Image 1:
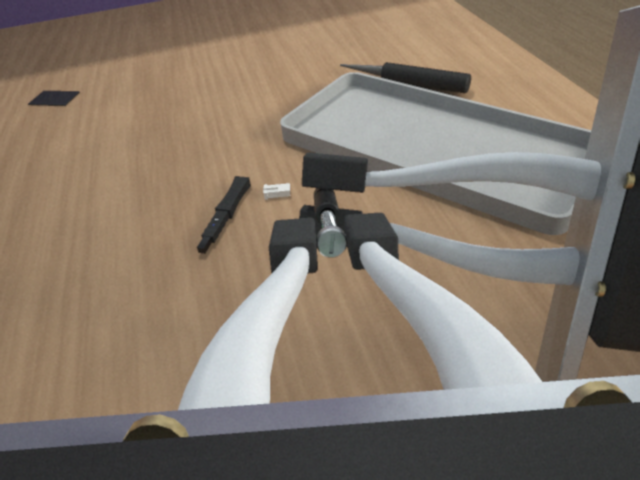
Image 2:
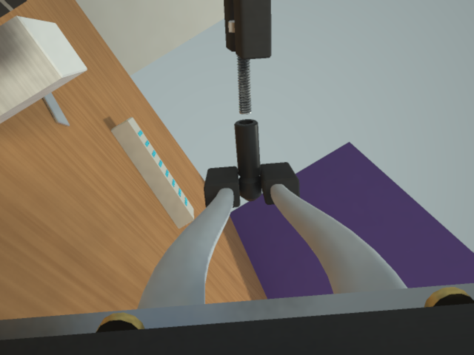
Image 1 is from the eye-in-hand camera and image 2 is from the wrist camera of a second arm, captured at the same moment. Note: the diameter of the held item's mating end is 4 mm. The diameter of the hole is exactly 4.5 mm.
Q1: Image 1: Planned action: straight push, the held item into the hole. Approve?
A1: Yes. It's lined up and straight, so push it straight in.
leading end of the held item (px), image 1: [327, 217]
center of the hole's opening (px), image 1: [327, 214]
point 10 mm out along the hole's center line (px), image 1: [329, 224]
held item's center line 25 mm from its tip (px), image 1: [331, 242]
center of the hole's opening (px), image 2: [246, 122]
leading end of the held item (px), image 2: [245, 112]
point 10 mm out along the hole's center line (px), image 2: [243, 89]
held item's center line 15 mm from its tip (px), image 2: [243, 62]
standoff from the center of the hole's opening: 2.9 mm
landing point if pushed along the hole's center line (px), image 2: [245, 122]
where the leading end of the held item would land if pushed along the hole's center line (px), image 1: [327, 214]
